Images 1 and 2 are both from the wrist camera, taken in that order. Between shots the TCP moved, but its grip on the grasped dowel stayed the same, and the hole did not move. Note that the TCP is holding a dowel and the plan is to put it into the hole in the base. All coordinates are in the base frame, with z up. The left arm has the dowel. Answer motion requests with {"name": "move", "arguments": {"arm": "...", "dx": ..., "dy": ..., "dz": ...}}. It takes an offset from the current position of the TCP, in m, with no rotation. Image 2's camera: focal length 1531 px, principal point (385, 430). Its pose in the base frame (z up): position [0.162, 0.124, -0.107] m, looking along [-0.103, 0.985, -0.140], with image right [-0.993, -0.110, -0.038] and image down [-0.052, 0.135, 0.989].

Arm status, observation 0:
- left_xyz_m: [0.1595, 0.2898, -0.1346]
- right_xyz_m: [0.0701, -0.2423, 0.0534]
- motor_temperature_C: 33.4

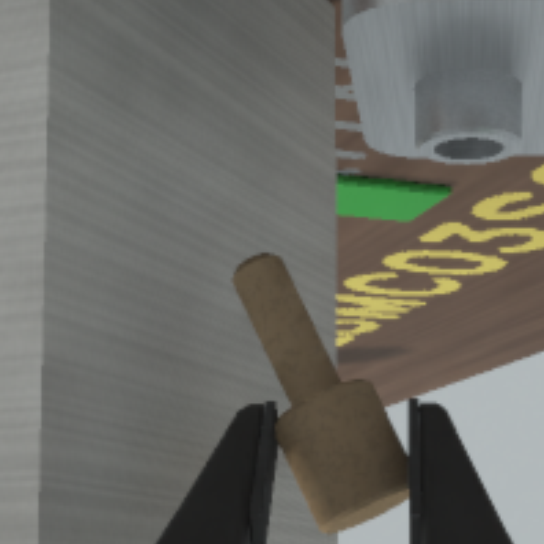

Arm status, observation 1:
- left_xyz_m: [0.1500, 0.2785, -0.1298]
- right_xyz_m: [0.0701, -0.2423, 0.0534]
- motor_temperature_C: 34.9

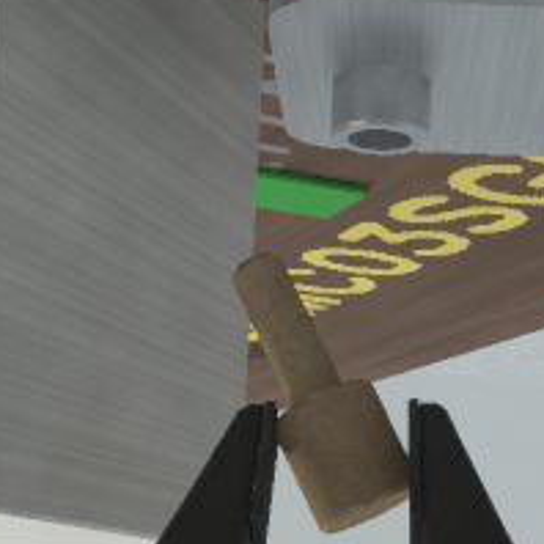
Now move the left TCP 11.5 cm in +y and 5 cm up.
{"name": "move", "arguments": {"arm": "left", "dx": 0.0000, "dy": 0.1150, "dz": 0.0500}}

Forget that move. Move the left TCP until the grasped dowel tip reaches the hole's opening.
{"name": "move", "arguments": {"arm": "left", "dx": -0.0123, "dy": -0.0042, "dz": -0.0127}}

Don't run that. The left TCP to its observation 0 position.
{"name": "move", "arguments": {"arm": "left", "dx": 0.0095, "dy": 0.0113, "dz": -0.0048}}
